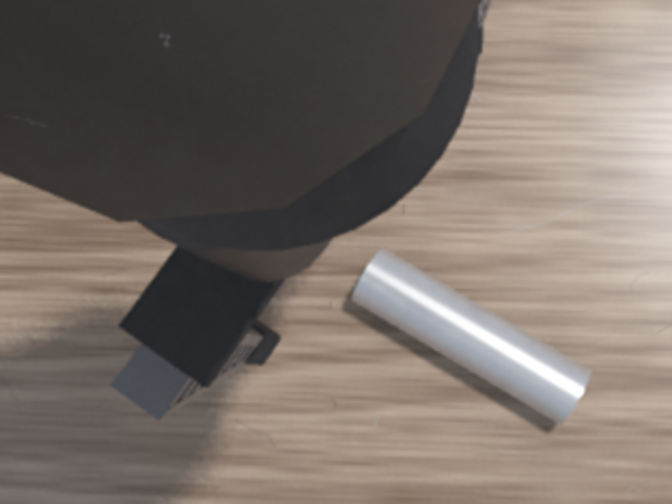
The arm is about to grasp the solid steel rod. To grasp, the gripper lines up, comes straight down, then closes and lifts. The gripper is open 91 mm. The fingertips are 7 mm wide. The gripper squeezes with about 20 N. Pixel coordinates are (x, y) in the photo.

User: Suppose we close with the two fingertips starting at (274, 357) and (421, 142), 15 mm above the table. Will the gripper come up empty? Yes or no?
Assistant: Yes
